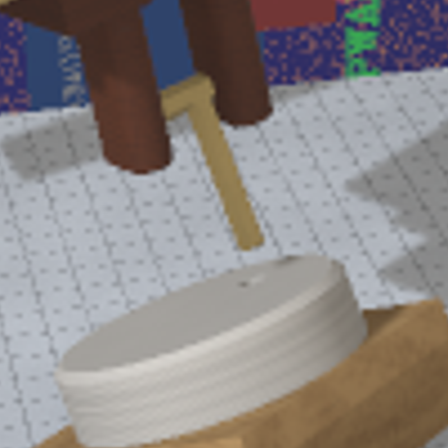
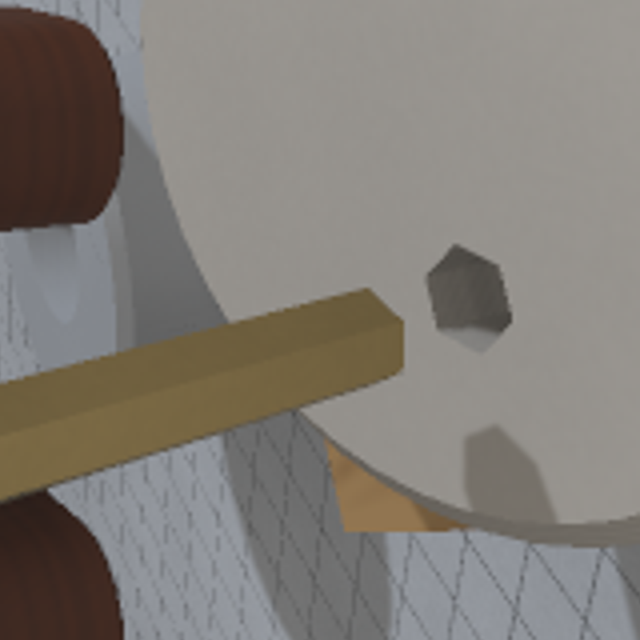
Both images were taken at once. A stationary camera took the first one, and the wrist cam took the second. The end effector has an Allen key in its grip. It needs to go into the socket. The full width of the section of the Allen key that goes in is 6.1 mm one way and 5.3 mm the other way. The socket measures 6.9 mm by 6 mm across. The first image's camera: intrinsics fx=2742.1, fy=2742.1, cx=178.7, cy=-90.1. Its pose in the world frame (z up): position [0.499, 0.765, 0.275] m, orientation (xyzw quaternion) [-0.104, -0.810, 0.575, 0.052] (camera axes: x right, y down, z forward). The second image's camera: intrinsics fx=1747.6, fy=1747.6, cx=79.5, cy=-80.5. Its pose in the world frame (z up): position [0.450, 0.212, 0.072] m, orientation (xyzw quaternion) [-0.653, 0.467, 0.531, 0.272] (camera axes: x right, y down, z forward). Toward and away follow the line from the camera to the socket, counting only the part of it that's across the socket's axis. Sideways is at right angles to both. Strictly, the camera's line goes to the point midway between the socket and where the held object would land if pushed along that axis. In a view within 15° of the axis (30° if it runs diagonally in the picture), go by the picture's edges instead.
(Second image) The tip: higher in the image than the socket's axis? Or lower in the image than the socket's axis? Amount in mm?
Lower, 0.5 mm

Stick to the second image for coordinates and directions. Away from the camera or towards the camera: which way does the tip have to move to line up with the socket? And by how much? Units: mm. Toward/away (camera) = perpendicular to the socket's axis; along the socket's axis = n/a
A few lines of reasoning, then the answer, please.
The second image: tip at [372, 335], socket at [468, 299]
The first image: tip at [252, 246], socket at [253, 280]
Let g be the gap along the axis, d the offset away from the second image's camera, and s the offset downward in the second image
s ≈ 0.5 mm
In the second image it looks 6.2 mm out along the axis: 0.63 g + 0.77 d = 6.2
In the first image it looks 6.3 mm out along the axis: 0.98 g - 0.12 d + 0.15 s = 6.3
Solving: g = 6.7 mm, d = 2.6 mm
Answer: Towards, 2.6 mm

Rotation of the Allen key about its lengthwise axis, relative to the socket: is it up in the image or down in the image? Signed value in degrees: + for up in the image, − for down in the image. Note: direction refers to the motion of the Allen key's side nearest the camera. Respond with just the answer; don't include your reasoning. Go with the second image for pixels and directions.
-17

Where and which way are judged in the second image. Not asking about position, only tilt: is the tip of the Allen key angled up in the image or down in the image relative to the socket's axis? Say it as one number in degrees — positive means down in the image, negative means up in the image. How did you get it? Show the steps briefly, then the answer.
Tip at [372, 335]
20 mm back along its center line: [128, 406]
If it were straight, that would be at [127, 406]
The difference has a component of 0.1 px up in the image
At about 19.49 px/mm, that's 0.1 / 19.49 = 0.0 mm
Its tail end leans asin(0.0 / 20) = 0° that way
Answer: 0
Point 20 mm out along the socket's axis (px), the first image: [218, 188]
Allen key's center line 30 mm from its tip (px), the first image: [199, 107]
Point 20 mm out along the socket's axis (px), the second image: [243, 363]
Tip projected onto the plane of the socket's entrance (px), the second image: [441, 316]
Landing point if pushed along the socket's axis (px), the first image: [264, 277]
